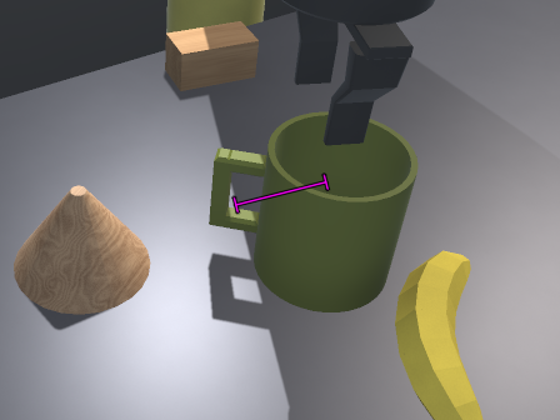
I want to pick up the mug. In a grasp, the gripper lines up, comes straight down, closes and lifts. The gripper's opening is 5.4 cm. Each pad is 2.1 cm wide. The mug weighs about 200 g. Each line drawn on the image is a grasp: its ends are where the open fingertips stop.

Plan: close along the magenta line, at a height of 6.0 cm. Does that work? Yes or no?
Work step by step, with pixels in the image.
Open fingertips: [236, 204] and [325, 182]
Way in: clear.
The fingers overlap it by 2.0 cm from their tips.
Width at the pads: 0.5 cm
Once gripped, the pads press on it about 10° from head-on.
Weight: about 200 g
Center of mass: [318, 218], 3.2 cm horizontally from the middle of where it's gripped
The pads can hold that.
Answer: Yes
